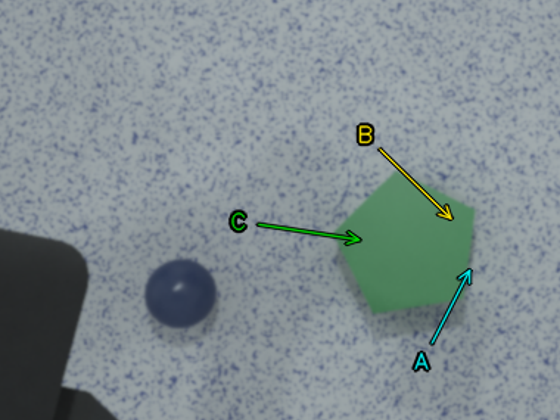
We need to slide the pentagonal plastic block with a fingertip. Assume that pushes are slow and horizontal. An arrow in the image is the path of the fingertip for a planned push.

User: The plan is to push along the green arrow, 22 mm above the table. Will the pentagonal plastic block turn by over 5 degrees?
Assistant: No.
